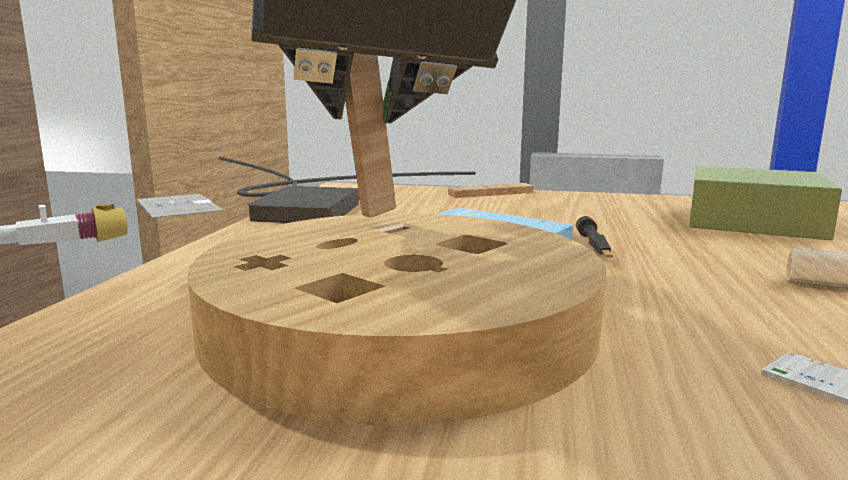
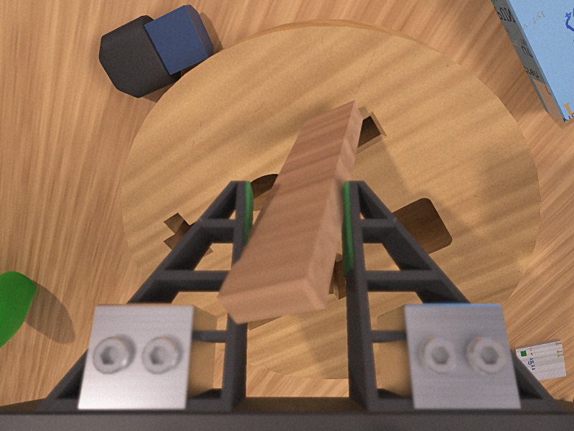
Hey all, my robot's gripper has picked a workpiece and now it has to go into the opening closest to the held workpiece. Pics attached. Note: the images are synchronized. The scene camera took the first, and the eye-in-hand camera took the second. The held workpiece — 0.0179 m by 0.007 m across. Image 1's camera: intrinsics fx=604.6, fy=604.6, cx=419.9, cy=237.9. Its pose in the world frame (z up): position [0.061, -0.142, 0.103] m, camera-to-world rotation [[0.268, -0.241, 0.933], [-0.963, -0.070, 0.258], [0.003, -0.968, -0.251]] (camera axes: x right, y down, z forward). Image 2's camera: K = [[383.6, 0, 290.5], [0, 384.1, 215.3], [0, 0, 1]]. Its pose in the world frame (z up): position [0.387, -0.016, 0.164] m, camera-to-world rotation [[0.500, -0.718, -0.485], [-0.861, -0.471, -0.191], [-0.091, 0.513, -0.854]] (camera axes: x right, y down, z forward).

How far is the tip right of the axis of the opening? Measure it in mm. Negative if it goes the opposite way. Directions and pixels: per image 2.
-5.8
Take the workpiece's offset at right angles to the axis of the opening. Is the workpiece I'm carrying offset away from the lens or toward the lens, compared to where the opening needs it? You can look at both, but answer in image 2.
It's offset toward the lens.
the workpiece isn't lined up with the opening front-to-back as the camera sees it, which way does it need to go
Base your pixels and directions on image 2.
back, away from the camera
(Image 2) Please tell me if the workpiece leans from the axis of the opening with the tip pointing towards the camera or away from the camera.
towards
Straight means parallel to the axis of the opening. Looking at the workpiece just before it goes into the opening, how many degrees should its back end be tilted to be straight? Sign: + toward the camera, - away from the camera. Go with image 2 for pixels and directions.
+4.0°
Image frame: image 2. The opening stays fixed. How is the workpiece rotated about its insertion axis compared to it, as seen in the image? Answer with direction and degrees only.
clockwise 7.3 degrees
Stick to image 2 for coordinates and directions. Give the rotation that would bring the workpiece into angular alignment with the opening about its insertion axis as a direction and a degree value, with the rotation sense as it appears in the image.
anticlockwise 7.3 deg
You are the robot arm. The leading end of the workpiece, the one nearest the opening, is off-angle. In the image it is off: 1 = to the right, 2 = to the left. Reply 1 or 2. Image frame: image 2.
1
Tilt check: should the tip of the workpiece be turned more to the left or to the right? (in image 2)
left
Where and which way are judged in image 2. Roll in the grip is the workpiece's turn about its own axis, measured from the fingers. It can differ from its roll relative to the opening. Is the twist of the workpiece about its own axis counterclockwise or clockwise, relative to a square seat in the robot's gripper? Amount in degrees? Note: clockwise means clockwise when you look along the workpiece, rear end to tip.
counterclockwise, 28.1°
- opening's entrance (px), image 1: (397, 228)
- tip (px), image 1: (379, 212)
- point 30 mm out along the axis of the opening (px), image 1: (396, 170)
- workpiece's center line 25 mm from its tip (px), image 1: (373, 166)
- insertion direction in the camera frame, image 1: [0.00, 0.97, 0.25]
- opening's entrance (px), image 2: (352, 140)
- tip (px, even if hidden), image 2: (334, 118)
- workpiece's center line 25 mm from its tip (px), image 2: (322, 152)
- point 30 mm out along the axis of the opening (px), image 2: (357, 175)
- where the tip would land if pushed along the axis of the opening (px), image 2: (334, 113)
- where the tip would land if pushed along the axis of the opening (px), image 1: (379, 224)
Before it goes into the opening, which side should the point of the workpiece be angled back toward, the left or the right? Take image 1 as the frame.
It should be angled back toward the left.
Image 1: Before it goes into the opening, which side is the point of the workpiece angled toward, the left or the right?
It's angled toward the right.
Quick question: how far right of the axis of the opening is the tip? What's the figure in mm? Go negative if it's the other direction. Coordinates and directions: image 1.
-9.0
